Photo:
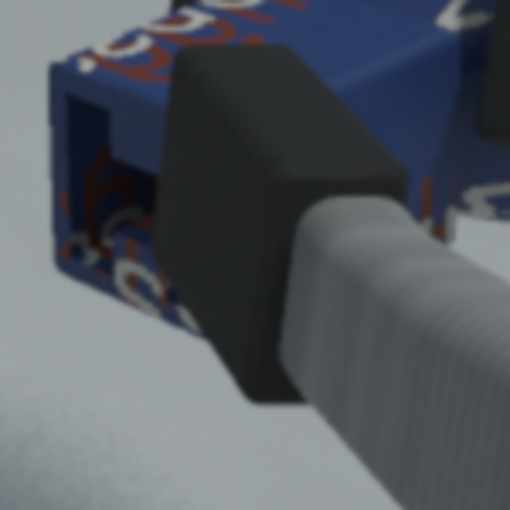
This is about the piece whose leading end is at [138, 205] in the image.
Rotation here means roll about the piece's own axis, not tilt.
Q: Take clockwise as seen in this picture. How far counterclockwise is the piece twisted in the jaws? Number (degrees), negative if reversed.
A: -19
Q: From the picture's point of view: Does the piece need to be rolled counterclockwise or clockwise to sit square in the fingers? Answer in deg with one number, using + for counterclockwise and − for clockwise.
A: +19
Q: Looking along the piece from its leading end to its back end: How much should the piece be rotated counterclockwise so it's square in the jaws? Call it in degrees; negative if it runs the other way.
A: +19
